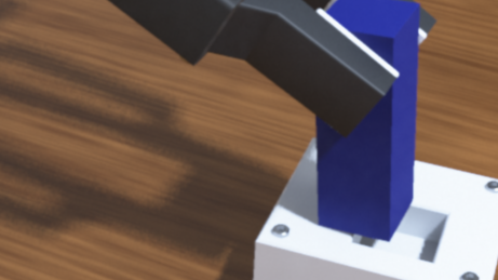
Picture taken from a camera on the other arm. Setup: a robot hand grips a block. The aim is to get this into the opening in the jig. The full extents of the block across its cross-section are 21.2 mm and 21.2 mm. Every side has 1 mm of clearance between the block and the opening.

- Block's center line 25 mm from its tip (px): [366, 139]
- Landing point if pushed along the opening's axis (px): [365, 216]
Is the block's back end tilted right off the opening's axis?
No
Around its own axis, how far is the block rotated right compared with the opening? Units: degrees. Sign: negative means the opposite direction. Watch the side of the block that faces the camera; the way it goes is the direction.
-6
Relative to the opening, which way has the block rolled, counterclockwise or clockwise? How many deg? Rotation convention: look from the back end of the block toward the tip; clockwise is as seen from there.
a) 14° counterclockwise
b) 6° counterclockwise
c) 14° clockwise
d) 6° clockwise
d
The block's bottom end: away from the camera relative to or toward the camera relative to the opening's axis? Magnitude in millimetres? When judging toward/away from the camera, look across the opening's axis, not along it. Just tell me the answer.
Away, 2.1 mm
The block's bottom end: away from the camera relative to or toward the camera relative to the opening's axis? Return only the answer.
Away
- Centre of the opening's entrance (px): [400, 226]
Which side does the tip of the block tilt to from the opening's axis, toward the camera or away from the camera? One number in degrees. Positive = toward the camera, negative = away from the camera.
1
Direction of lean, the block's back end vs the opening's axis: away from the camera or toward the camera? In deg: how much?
Away, 1°
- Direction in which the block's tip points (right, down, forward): [0.04, 0.86, 0.50]
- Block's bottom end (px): [366, 213]
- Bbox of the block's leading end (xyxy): [318, 185, 413, 242]
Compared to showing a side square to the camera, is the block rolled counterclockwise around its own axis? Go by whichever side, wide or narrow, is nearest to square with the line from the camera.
No
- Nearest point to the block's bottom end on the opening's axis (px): [401, 222]
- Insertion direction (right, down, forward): [-0.06, 0.84, 0.53]
